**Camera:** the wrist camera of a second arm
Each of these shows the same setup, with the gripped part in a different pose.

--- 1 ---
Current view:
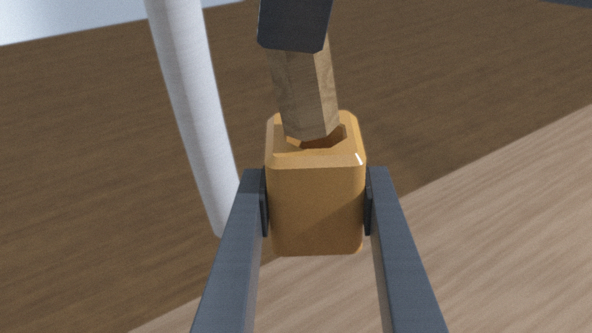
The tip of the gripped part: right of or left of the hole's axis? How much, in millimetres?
Left, 1.1 mm

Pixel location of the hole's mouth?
[315, 132]

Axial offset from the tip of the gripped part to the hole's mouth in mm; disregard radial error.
4.4 mm

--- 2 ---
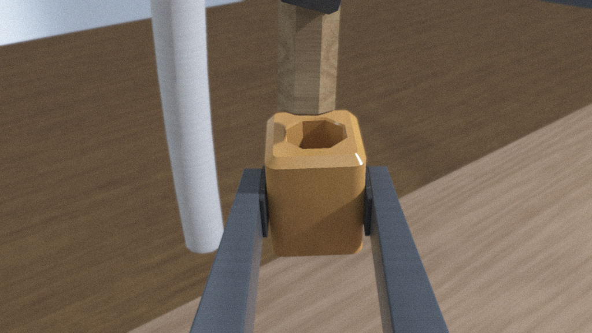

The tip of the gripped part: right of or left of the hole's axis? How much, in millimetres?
Left, 2.4 mm

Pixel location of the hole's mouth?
[315, 132]

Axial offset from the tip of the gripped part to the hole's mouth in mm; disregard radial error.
9.2 mm

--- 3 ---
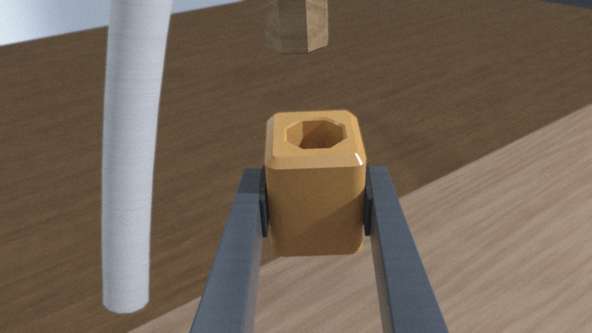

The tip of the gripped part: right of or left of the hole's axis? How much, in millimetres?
Left, 4.1 mm

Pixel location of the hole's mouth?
[315, 132]

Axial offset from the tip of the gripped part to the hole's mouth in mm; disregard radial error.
27.8 mm

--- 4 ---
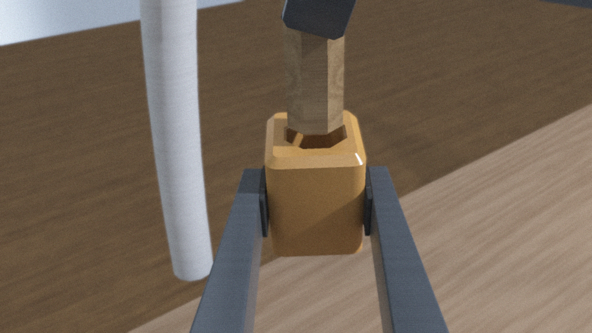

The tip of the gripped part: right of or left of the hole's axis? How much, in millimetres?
0.0 mm

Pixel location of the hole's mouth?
[315, 132]

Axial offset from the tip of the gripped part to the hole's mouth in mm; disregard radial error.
3.1 mm

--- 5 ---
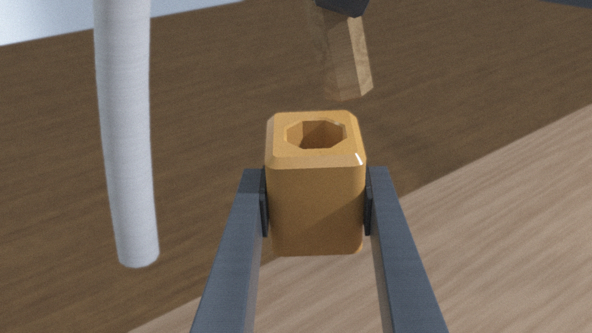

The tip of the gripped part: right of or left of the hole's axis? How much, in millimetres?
Right, 10.2 mm

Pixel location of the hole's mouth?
[315, 132]

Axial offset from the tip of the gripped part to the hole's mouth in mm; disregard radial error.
1.6 mm

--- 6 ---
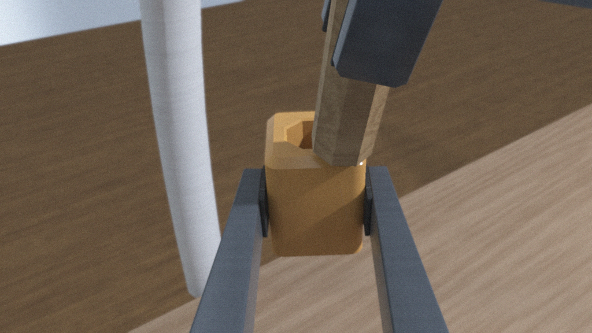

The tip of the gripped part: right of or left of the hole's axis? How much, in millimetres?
Right, 7.1 mm

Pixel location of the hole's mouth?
[315, 132]

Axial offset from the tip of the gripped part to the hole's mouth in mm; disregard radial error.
2.2 mm

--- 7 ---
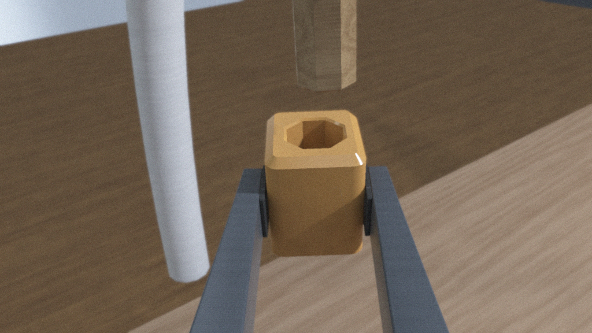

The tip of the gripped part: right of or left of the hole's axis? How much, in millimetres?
Right, 3.3 mm

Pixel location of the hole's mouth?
[315, 132]

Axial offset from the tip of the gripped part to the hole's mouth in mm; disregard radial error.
16.0 mm

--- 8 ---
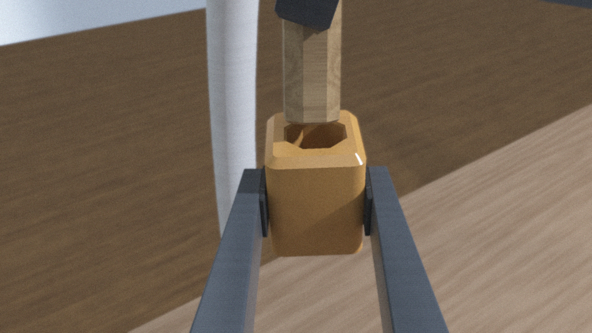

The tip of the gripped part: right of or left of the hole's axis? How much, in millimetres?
Left, 1.1 mm

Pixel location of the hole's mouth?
[315, 132]

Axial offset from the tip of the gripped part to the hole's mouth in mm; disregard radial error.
3.1 mm
